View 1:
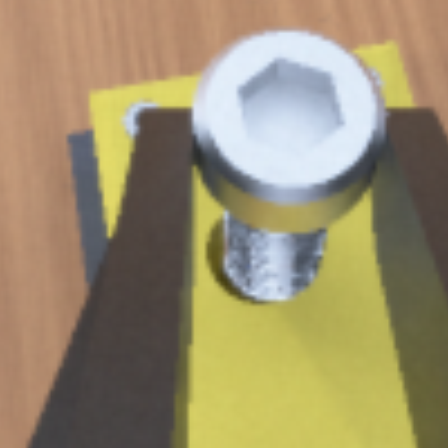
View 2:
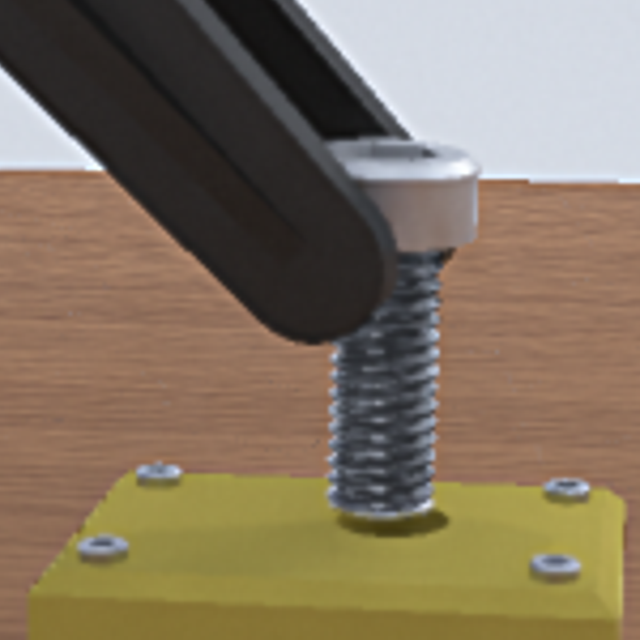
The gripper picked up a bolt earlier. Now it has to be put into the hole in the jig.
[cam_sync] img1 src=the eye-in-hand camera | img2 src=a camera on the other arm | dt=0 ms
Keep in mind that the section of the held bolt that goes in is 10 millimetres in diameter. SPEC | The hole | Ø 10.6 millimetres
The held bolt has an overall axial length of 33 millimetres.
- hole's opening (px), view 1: x=258, y=251
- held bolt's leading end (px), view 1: x=272, y=253
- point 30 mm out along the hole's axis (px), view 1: x=266, y=131
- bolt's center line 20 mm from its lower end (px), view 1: x=282, y=171
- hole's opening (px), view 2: x=392, y=520
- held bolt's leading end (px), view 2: x=379, y=504
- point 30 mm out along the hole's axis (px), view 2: x=394, y=198
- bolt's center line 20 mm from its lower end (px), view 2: x=387, y=292
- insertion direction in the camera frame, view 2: [0.00, 0.96, 0.27]
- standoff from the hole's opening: 2 mm
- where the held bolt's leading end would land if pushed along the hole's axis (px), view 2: x=379, y=523
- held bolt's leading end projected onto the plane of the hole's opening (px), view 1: x=271, y=259
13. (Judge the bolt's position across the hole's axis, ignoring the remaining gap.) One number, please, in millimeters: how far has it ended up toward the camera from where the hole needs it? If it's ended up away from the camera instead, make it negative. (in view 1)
+1 mm
